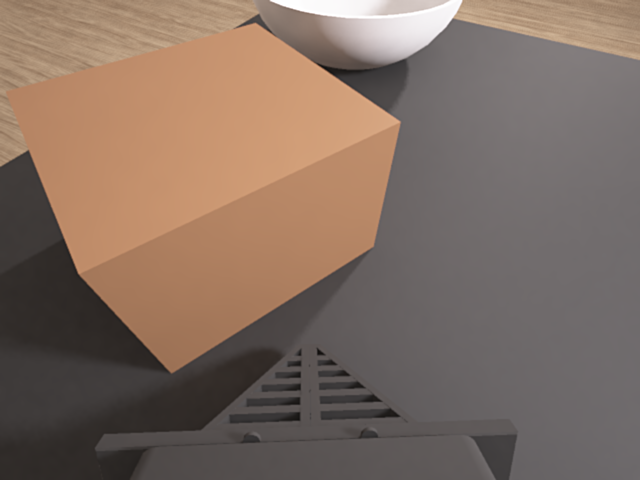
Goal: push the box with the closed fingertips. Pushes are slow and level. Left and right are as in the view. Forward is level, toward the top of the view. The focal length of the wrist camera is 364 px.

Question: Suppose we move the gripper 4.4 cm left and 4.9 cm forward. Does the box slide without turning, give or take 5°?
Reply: No
